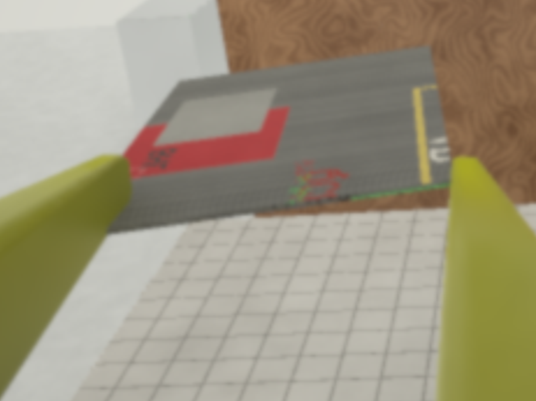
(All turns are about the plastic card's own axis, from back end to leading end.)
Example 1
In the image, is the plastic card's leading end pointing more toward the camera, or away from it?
Away
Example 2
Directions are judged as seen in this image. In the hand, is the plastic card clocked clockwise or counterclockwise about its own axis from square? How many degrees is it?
Counterclockwise, 8 degrees
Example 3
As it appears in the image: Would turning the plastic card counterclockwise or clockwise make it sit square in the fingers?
Clockwise
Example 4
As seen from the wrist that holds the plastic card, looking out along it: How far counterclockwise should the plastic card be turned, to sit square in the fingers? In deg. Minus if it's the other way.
-8
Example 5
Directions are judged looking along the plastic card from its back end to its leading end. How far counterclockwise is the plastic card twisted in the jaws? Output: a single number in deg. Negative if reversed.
8
